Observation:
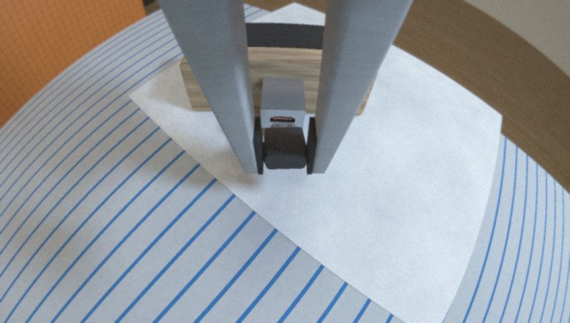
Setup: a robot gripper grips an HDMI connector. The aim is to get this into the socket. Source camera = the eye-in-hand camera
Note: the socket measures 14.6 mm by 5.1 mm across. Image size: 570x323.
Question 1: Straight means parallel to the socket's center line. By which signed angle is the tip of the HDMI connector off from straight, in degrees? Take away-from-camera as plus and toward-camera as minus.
+27°
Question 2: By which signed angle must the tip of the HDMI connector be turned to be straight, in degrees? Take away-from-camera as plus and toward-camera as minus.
-27°
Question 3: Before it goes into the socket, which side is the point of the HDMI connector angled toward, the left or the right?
It's angled toward the left.
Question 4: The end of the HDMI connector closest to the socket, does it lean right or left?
It leans left.
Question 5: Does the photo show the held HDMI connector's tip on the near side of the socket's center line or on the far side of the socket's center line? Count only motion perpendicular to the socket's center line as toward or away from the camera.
near side
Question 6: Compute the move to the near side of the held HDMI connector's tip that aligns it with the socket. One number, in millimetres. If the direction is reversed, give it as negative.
-5
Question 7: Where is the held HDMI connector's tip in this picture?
[283, 126]
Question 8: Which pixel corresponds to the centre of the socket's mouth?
[282, 119]
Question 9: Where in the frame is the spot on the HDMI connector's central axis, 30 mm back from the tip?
[285, 153]
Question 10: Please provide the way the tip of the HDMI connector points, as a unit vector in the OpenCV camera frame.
[-0.03, -0.51, 0.86]
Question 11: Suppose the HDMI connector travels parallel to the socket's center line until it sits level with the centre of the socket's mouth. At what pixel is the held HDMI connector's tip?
[283, 114]
